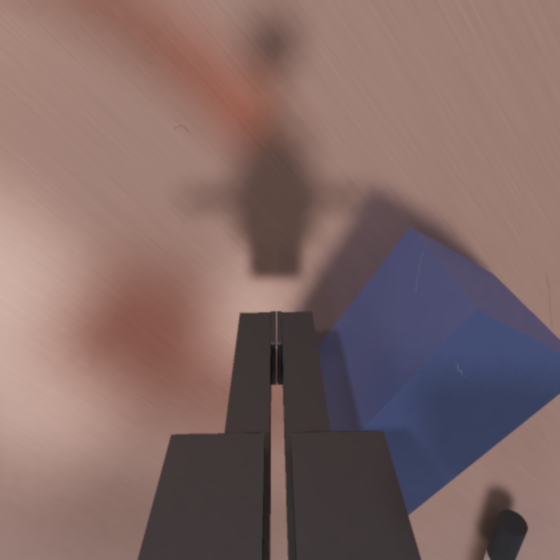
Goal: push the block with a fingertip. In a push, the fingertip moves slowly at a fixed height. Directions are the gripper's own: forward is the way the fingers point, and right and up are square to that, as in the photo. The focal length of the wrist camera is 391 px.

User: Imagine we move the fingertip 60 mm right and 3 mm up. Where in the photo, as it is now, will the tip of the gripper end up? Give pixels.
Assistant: [441, 322]

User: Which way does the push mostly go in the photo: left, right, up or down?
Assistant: right

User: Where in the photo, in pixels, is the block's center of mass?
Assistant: [398, 381]

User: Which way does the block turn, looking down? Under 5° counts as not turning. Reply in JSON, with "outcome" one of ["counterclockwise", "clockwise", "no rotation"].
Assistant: {"outcome": "clockwise"}

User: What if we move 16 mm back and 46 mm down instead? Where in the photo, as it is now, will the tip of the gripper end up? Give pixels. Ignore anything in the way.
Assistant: [277, 450]

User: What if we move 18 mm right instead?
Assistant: [325, 330]

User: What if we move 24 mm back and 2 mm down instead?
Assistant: [276, 380]
